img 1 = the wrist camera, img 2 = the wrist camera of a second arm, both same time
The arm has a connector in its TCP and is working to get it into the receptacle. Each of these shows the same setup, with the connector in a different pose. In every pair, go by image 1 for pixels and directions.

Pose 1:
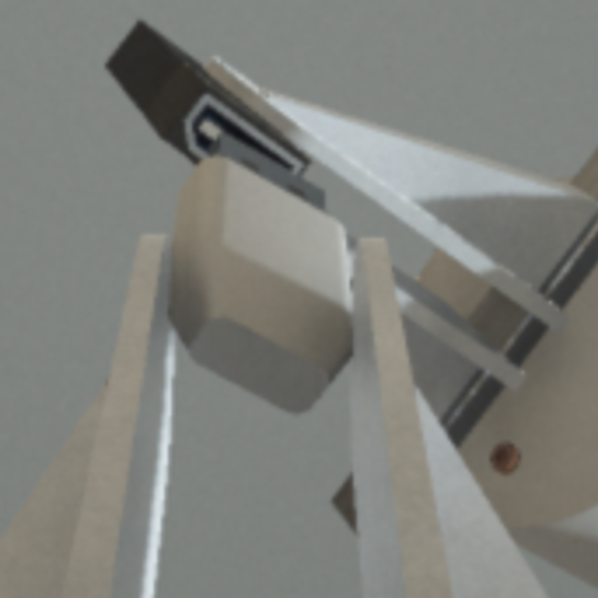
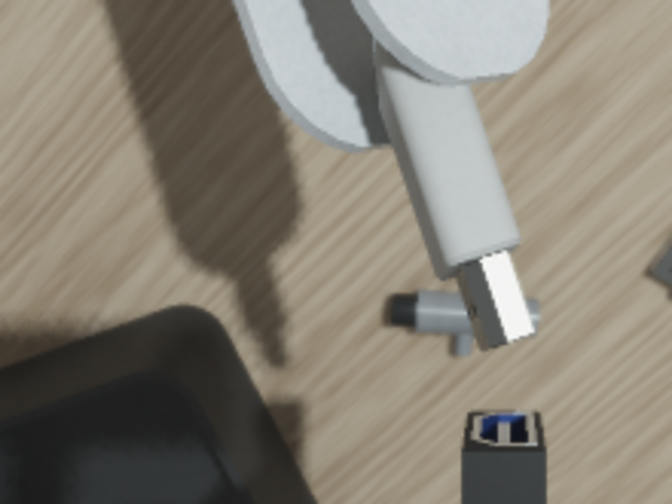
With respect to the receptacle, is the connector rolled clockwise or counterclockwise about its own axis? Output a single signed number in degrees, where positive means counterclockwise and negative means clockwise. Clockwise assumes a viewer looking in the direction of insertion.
+9

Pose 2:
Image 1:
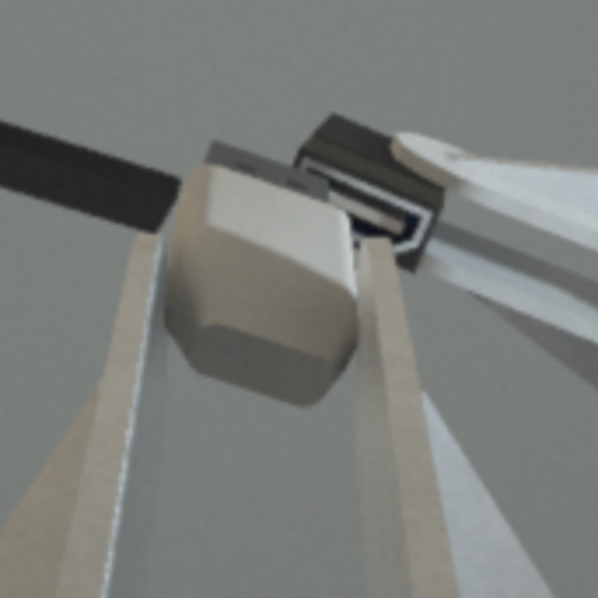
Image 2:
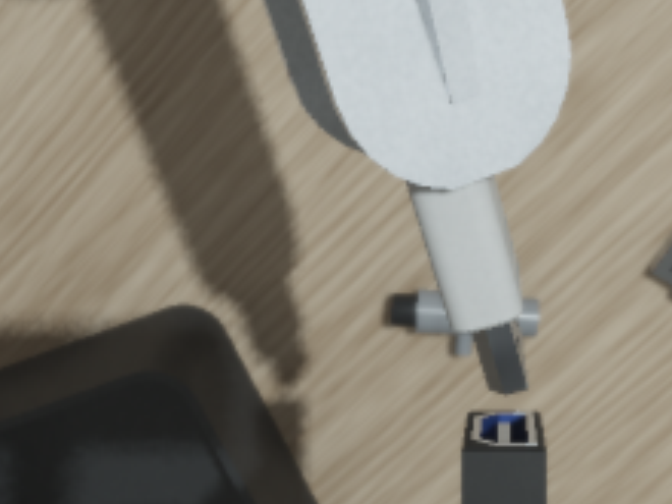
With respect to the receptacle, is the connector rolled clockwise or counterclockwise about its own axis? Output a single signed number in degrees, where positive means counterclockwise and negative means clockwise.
-1

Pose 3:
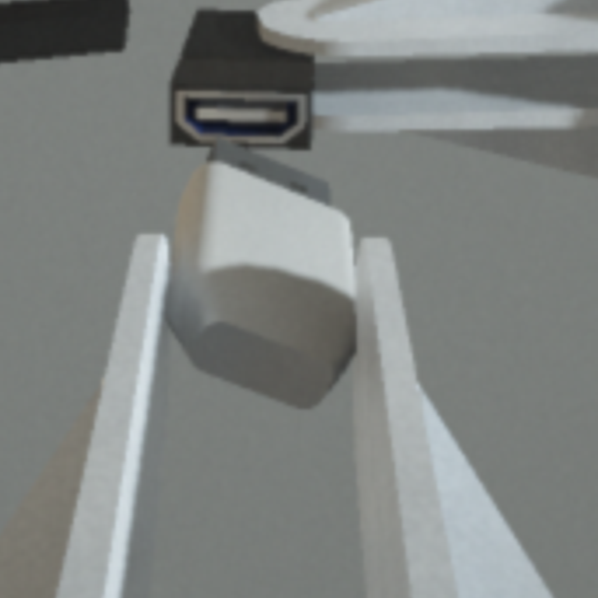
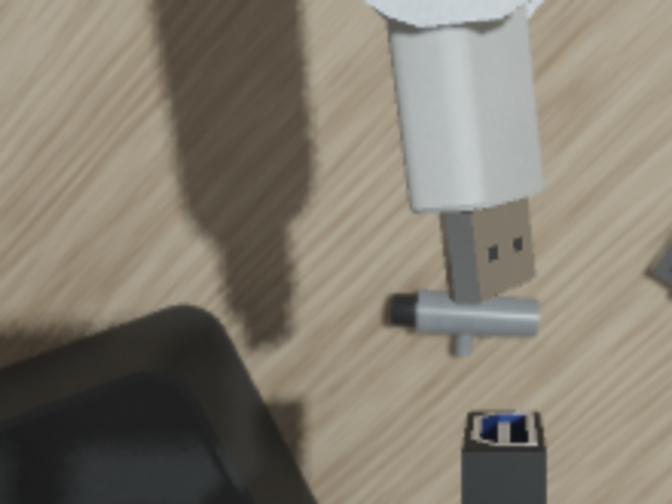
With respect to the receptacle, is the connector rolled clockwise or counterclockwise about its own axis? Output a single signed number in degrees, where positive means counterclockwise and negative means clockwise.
-24
